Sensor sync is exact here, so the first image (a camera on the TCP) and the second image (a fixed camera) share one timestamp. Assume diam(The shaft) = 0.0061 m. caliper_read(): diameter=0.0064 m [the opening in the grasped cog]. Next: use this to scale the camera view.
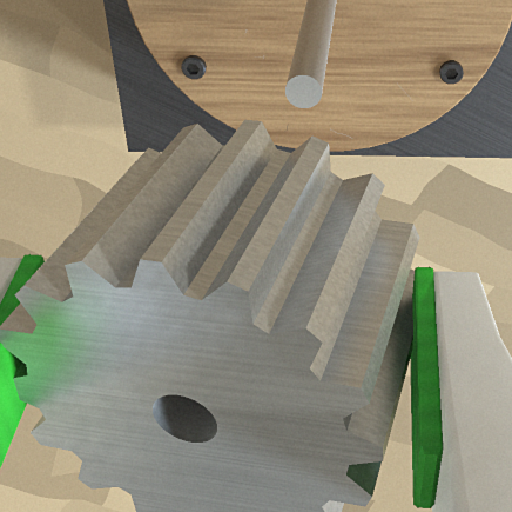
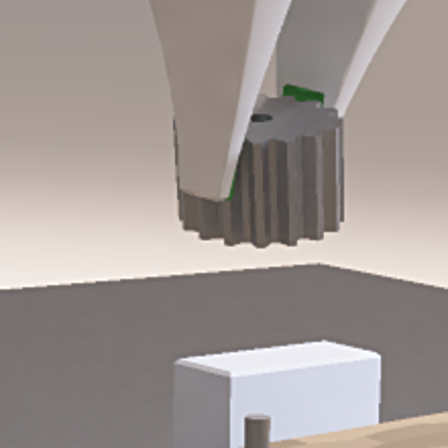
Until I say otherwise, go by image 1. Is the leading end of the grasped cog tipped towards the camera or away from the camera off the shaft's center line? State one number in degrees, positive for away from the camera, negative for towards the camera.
-5

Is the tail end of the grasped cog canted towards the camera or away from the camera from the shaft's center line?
Away

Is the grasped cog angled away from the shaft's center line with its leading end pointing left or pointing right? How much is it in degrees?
12° right

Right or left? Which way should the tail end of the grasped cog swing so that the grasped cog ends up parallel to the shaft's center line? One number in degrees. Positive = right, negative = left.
+12

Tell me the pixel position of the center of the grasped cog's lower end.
(269, 261)

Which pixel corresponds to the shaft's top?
(303, 91)

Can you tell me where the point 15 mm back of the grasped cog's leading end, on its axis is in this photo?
(219, 355)

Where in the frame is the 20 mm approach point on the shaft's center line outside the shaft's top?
(291, 152)

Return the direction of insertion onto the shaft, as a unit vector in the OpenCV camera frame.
[-0.01, -0.51, 0.86]

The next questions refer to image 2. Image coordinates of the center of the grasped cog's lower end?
(262, 219)

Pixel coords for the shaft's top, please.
(257, 416)

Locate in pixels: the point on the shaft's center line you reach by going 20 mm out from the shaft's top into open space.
(259, 331)

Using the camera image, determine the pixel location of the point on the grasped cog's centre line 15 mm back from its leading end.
(259, 154)

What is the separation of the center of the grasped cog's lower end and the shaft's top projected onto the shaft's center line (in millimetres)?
45.5

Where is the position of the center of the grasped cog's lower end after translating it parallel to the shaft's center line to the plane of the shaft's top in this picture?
(257, 416)

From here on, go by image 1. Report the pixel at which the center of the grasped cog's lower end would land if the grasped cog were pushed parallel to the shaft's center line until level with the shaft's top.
(303, 92)

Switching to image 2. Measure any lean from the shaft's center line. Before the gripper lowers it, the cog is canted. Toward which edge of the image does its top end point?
Left

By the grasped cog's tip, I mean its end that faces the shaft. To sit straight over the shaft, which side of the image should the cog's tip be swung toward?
Left
